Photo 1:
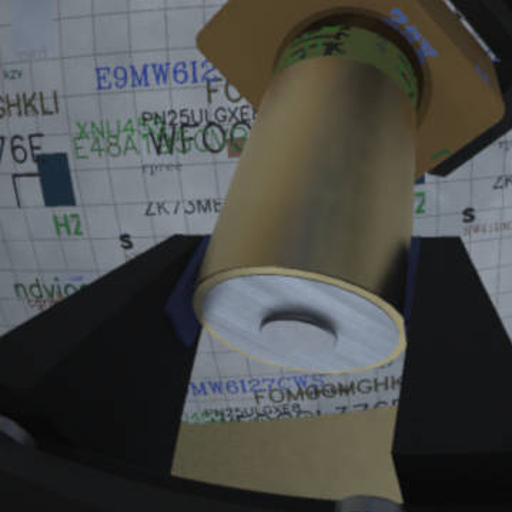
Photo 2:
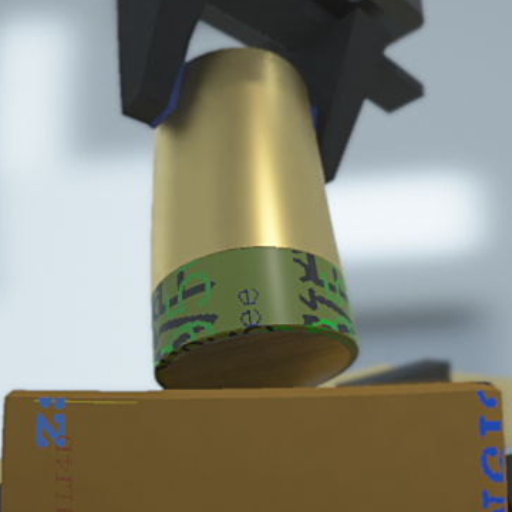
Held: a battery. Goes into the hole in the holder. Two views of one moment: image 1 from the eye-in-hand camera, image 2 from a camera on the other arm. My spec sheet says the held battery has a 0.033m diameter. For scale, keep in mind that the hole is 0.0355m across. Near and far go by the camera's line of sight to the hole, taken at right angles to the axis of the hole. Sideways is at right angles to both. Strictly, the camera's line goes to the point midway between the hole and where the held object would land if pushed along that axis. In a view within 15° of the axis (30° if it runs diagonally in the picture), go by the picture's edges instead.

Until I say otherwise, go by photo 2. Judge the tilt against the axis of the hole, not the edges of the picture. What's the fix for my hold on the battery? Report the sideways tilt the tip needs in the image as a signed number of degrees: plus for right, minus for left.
-8°

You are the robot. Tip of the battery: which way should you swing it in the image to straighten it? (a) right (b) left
b

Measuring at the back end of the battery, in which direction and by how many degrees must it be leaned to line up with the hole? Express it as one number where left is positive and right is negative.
-8°

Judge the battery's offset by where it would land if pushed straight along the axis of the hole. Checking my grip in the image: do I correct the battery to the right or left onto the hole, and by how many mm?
Left, 1.1 mm

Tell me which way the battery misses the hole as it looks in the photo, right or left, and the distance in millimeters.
Right, 1.1 millimeters

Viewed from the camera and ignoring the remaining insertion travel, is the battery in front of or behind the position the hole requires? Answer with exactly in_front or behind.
in_front

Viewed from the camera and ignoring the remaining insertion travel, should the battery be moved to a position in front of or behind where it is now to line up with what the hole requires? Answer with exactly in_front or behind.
behind

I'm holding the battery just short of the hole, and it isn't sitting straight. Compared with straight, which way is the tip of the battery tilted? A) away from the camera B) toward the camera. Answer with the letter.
B

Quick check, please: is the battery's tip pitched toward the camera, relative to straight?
Yes

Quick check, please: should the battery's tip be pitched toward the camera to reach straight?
No
